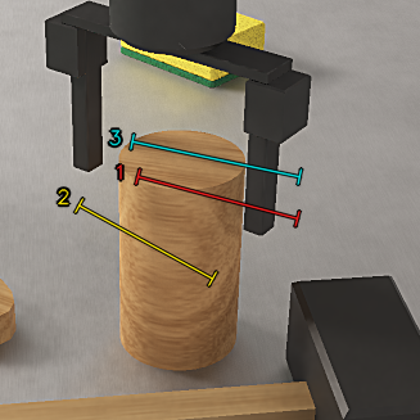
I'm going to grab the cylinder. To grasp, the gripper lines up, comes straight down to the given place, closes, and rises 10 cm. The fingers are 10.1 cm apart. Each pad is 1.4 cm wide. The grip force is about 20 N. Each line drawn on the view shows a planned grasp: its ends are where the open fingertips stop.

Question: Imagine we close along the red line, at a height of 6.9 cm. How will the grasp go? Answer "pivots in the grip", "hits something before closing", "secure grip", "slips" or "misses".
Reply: misses
